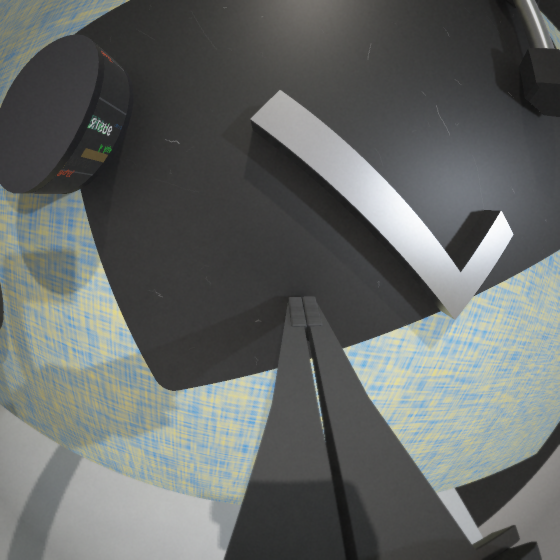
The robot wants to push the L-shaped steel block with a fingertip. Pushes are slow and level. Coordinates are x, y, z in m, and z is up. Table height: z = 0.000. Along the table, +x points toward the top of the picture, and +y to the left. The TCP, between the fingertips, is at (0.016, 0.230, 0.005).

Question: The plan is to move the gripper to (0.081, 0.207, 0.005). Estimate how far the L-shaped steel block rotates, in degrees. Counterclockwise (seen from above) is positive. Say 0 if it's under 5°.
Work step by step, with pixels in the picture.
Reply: The push goes from (301, 304) to (353, 166).
In the picture, it goes mostly up.
The center of mass is at (413, 223).
The push's line passes left of the center of mass.
Pushing up, left of the center of mass, turns it clockwise.
Answer: -16
